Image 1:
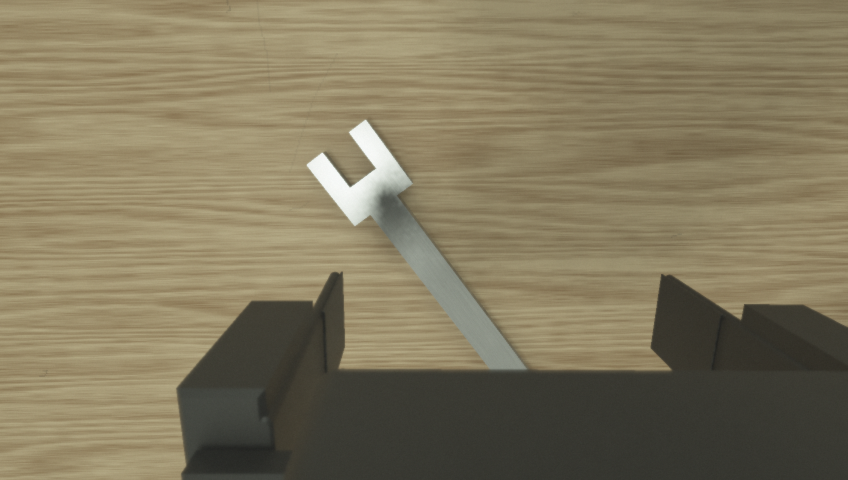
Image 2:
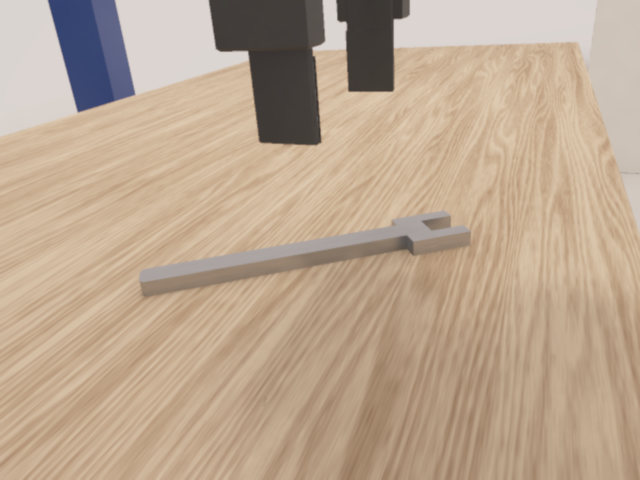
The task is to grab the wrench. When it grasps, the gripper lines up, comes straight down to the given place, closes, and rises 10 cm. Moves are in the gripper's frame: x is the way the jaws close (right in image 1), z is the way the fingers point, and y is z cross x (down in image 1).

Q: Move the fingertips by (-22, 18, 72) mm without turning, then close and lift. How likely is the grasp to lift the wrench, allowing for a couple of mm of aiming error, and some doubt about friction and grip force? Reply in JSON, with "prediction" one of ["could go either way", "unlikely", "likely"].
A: {"prediction": "could go either way"}

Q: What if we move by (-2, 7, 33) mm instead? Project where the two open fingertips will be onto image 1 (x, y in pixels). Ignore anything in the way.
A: (353, 290) and (605, 292)

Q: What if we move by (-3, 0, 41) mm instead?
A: (352, 266) and (597, 268)
